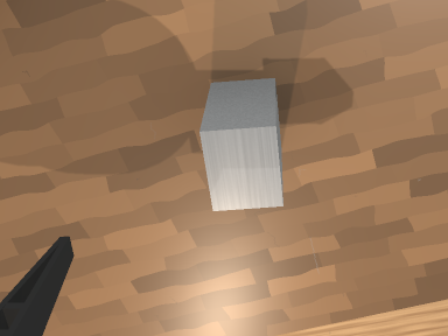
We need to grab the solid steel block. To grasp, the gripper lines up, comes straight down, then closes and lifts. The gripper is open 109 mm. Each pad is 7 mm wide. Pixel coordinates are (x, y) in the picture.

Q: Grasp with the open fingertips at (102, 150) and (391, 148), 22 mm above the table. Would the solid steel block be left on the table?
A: No.
